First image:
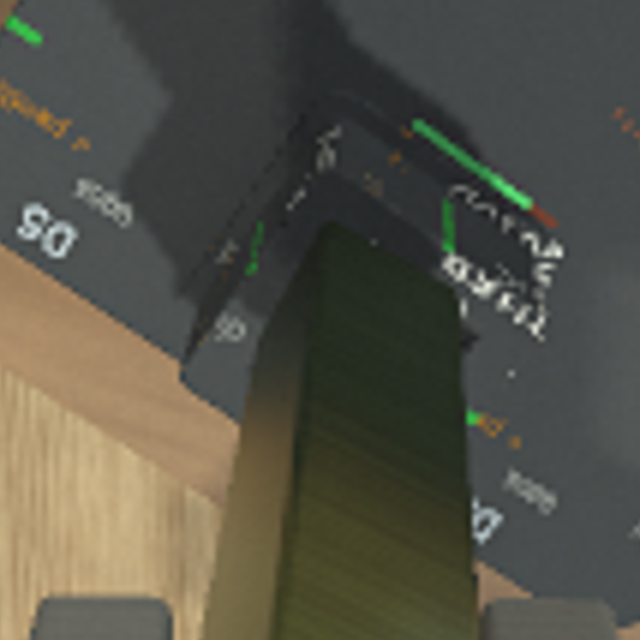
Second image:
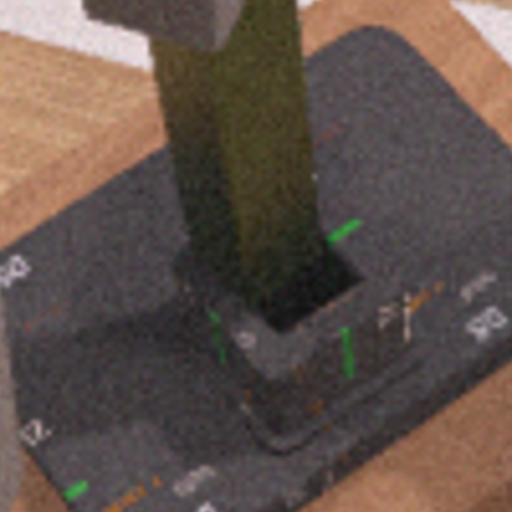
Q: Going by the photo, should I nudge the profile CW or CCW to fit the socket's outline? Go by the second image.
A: Nudge it 6° CW.
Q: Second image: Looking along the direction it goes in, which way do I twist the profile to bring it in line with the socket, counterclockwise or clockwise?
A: Twist it 6° clockwise.
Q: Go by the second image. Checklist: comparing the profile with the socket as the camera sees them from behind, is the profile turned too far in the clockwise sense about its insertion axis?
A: No
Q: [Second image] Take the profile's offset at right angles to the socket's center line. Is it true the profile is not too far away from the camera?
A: No
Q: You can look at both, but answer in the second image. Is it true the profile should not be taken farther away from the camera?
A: Yes
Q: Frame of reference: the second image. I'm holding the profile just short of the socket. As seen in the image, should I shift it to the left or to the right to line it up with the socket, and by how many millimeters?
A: To the right, 5 mm
